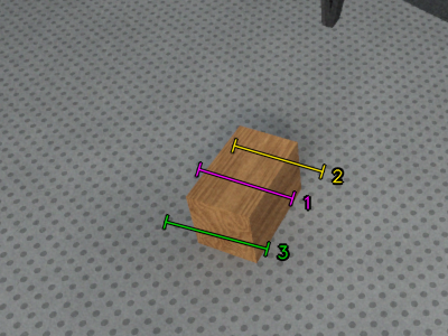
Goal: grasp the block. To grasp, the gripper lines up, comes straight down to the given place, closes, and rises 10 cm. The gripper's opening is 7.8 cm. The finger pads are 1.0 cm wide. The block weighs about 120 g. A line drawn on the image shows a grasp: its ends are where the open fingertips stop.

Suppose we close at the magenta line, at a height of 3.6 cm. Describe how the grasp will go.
It's held firmly, and lifts cleanly.
